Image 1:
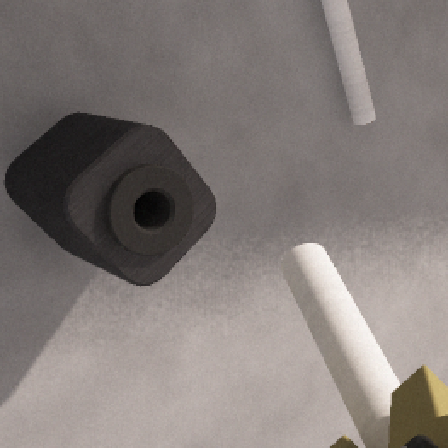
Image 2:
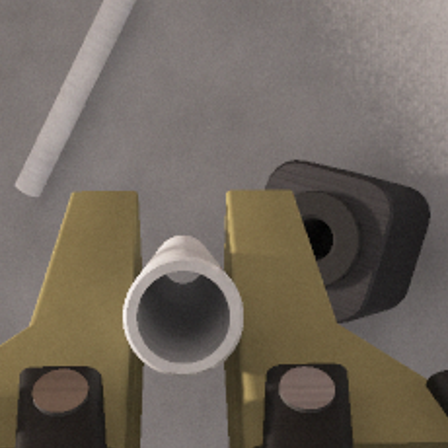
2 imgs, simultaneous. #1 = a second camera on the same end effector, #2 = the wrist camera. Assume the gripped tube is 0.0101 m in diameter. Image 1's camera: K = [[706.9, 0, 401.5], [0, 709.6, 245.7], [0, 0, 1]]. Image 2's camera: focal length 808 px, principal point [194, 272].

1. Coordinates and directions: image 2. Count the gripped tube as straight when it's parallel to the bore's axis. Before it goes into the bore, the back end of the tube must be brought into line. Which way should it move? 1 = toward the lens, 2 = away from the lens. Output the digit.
2
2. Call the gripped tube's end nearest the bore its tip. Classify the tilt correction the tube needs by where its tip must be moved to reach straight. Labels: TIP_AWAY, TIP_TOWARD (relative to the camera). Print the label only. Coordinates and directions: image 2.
TIP_TOWARD
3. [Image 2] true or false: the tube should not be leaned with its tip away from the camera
true
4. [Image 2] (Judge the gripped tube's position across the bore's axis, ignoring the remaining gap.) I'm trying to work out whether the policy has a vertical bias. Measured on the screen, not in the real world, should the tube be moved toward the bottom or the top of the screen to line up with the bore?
Top
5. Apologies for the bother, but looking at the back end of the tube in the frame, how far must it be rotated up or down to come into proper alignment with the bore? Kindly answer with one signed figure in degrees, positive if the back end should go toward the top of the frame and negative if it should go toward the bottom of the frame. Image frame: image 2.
+2°
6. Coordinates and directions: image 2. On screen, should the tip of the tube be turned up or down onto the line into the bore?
down
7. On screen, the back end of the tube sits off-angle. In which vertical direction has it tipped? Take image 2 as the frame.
Down
